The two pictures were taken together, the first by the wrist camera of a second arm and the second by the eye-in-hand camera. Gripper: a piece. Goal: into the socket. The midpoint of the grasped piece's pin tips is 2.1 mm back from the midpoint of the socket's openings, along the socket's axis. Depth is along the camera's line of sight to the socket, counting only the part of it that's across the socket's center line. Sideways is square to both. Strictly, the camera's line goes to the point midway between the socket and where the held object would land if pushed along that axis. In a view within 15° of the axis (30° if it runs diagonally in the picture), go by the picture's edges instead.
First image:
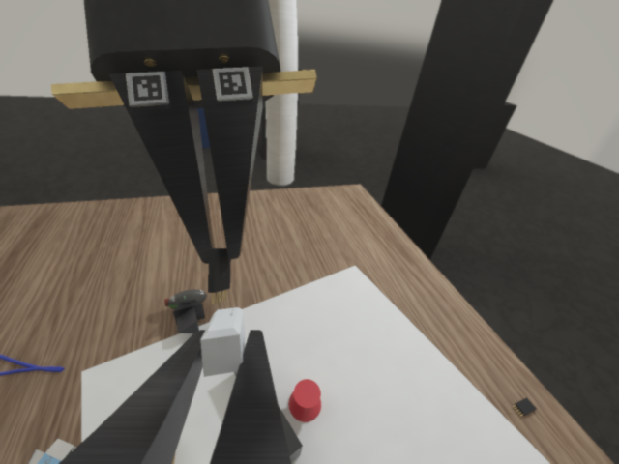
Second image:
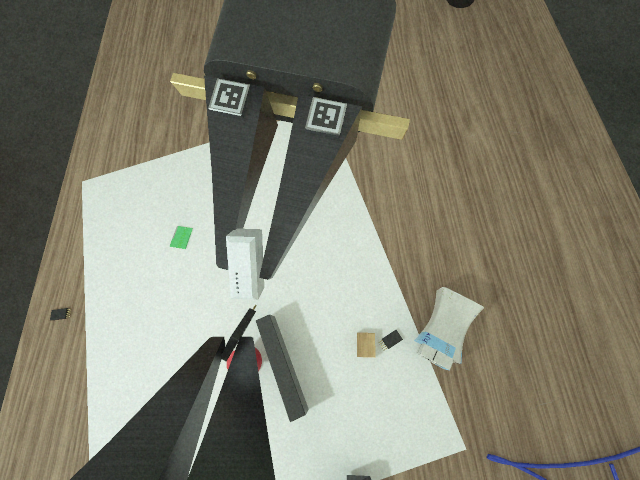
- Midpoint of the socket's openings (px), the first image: (231, 312)
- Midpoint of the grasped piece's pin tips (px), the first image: (219, 302)
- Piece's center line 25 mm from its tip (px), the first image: (220, 251)
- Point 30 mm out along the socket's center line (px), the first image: (226, 246)
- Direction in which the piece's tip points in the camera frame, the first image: [-0.01, 1.00, -0.04]
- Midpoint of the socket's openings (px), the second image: (237, 283)
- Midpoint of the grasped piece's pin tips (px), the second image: (251, 312)
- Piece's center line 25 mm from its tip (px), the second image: (230, 346)
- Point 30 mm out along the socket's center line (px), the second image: (212, 317)
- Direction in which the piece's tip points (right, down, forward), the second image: [0.15, -0.34, 0.93]
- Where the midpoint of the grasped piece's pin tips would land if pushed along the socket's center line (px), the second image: (252, 310)
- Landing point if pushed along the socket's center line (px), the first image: (219, 306)
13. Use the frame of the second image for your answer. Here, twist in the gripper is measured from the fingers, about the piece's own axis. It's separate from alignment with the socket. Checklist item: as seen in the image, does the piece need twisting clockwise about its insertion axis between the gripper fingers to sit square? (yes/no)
No
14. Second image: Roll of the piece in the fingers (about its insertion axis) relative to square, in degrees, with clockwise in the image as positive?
27.7°
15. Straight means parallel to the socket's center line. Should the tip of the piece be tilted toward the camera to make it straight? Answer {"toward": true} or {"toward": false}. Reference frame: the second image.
{"toward": false}
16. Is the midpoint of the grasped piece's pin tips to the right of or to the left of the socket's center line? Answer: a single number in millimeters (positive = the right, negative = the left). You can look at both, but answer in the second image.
+14
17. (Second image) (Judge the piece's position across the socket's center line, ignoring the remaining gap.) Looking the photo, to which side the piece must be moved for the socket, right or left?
Left
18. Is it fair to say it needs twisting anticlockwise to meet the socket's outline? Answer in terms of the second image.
Yes
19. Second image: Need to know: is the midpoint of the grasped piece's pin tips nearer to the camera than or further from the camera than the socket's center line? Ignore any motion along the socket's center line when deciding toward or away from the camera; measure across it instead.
Further
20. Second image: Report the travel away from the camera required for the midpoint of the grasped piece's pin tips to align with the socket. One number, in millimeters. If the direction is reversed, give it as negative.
-9
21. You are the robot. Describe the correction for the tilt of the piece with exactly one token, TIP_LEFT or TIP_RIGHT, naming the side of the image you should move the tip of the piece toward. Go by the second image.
TIP_LEFT
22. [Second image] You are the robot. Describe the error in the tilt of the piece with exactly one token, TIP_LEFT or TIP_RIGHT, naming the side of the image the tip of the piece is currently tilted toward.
TIP_RIGHT
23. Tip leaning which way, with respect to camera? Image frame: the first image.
Toward the camera.
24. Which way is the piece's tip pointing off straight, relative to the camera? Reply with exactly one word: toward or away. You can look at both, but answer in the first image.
toward
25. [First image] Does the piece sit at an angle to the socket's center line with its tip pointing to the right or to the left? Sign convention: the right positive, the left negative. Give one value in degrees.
-5.5
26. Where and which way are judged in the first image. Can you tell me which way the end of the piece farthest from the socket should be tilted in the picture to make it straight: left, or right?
Left
